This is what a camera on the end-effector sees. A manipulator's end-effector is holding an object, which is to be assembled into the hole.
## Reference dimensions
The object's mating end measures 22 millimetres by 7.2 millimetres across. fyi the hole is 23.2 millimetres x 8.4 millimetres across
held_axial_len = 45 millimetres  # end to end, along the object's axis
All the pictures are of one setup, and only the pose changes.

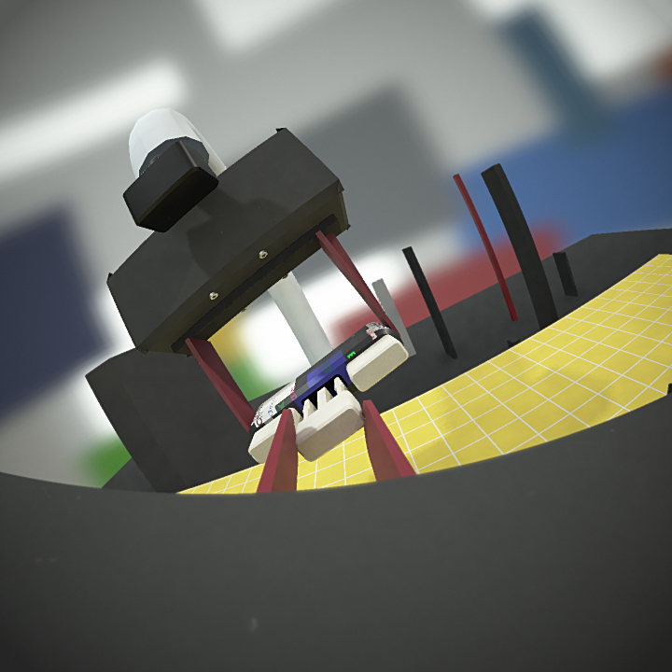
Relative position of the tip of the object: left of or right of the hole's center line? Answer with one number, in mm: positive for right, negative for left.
0.5
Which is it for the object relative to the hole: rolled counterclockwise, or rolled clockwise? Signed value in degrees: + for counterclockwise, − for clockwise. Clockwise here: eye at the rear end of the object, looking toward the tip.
0
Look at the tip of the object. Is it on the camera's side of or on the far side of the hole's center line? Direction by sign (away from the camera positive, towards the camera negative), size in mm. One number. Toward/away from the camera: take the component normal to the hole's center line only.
0.2
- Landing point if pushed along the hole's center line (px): (325, 394)
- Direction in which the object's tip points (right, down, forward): [-0.06, -0.14, 0.99]

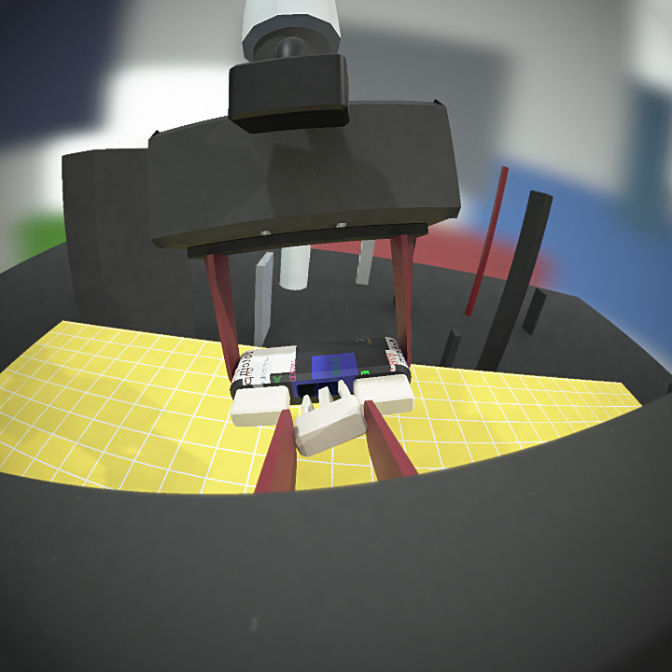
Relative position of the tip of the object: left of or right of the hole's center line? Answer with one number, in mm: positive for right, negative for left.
2.2
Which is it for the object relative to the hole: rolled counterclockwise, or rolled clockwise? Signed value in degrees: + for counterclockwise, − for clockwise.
18
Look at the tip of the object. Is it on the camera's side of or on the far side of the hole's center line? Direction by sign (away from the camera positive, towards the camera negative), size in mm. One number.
-0.1
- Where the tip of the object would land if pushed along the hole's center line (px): (325, 389)
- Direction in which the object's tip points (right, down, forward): [-0.07, -0.15, 0.99]

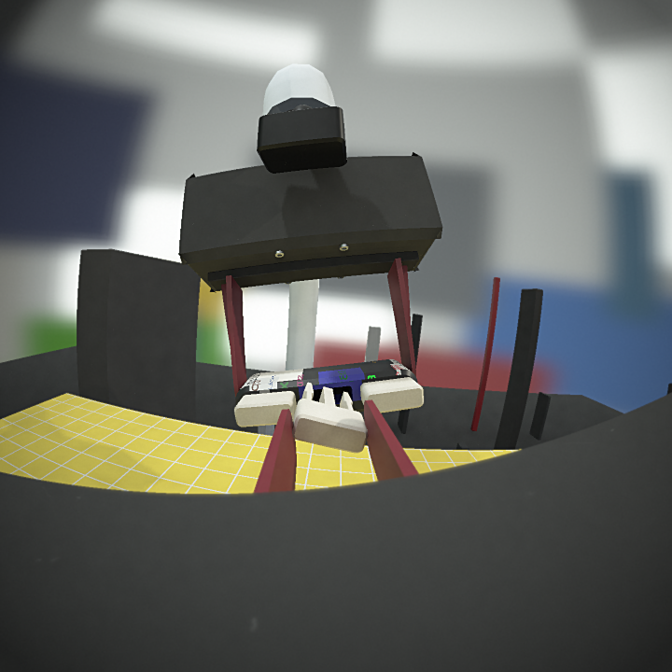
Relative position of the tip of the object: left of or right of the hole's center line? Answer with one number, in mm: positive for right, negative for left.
-1.0
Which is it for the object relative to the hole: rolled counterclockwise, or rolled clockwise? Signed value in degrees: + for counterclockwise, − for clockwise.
-22
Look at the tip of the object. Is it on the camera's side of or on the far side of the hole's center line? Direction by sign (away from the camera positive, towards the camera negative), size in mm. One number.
-1.6
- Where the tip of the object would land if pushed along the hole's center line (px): (325, 393)
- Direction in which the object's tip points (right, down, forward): [-0.07, -0.15, 0.99]

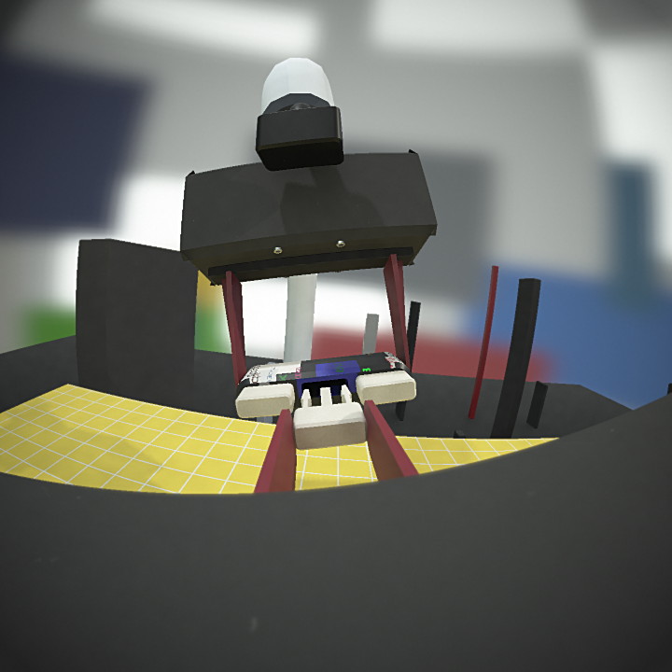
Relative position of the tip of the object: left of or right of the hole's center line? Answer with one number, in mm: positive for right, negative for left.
0.0
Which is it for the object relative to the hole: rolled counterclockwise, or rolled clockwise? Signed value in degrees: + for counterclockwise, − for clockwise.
0
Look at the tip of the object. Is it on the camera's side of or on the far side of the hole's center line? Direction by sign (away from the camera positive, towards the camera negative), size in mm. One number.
0.0
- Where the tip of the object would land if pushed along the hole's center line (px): (325, 388)
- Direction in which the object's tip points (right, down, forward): [-0.07, -0.15, 0.99]

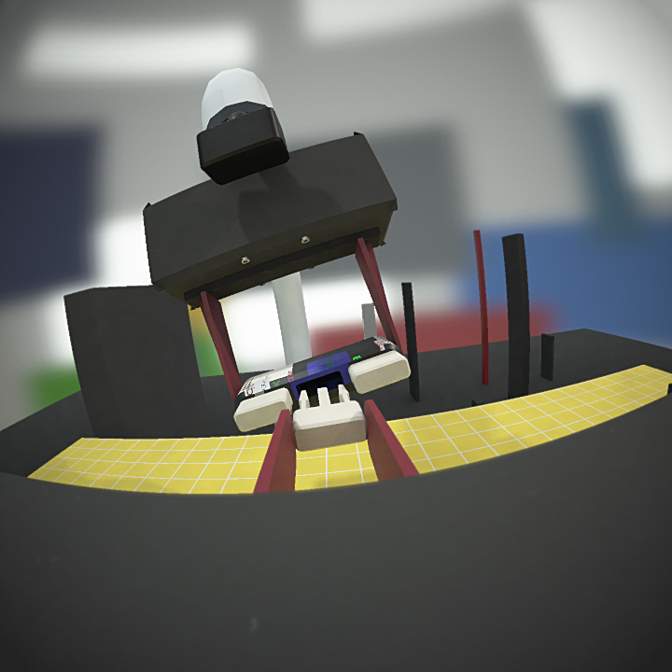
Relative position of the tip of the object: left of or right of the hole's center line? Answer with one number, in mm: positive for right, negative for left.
0.7
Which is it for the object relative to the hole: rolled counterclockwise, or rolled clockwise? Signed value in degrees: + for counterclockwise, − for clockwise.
-10
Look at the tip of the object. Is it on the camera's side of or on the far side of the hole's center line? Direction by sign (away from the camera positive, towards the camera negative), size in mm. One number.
2.3
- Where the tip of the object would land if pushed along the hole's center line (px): (322, 389)
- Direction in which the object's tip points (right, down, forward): [-0.10, -0.15, 0.98]

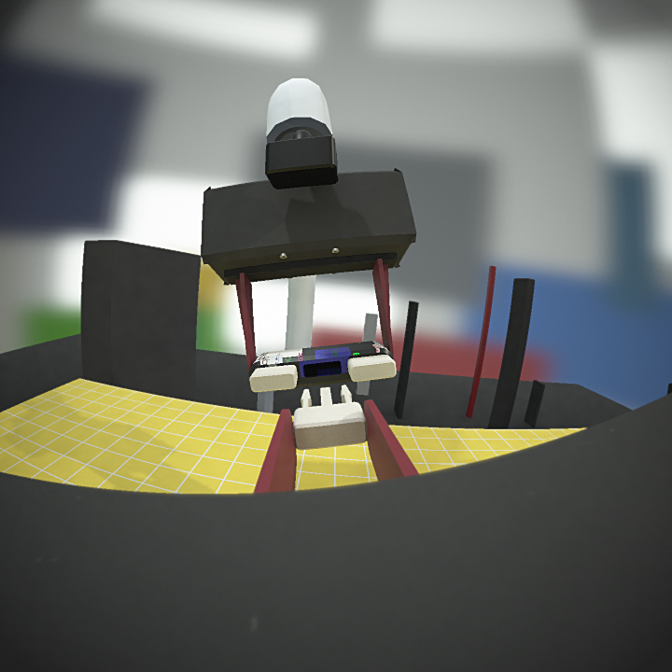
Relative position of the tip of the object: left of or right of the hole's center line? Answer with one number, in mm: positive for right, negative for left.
0.3
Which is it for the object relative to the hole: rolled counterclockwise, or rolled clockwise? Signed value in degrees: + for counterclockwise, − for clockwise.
0
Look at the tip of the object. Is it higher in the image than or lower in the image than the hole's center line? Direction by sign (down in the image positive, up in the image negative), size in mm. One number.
0.4
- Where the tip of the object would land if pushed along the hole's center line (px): (322, 369)
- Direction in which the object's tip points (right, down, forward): [-0.07, -0.15, 0.99]

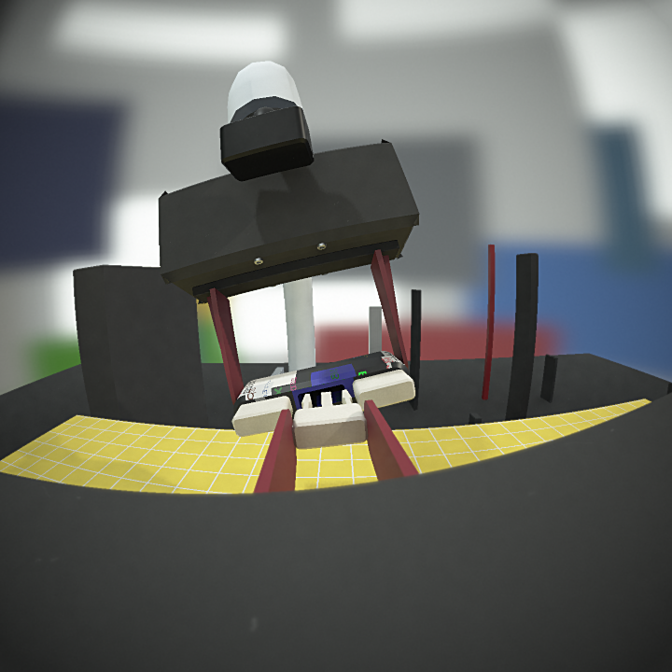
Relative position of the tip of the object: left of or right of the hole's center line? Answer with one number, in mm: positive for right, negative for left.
2.0
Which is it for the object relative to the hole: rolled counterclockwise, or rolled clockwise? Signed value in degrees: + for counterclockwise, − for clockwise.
-7
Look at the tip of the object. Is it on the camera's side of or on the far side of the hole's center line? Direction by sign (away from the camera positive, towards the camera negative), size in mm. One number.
-0.3
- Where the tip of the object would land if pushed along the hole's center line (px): (326, 396)
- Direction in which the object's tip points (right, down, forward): [-0.05, -0.09, 0.99]

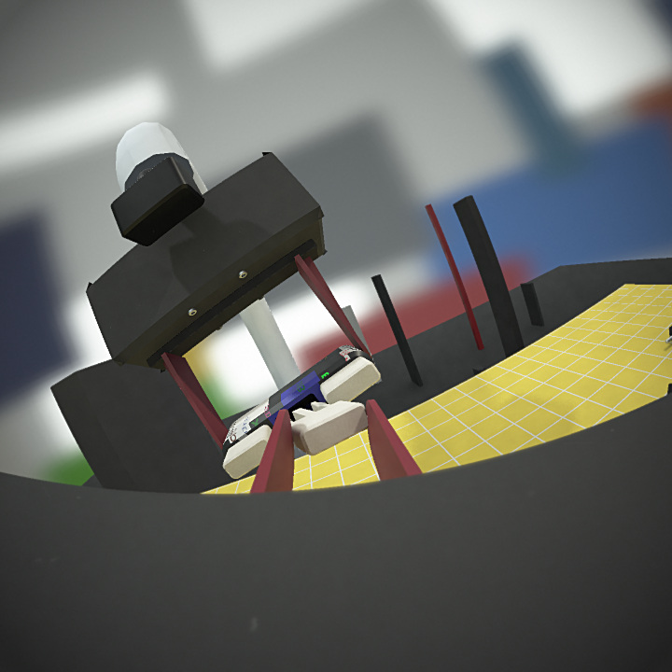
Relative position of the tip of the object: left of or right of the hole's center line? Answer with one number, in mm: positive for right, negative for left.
0.1
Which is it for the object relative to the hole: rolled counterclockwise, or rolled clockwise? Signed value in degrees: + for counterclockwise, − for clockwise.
-16
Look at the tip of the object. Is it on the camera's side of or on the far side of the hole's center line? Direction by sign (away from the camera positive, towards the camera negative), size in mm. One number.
0.2
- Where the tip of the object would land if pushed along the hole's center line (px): (298, 412)
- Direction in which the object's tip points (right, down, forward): [-0.40, 0.13, 0.91]
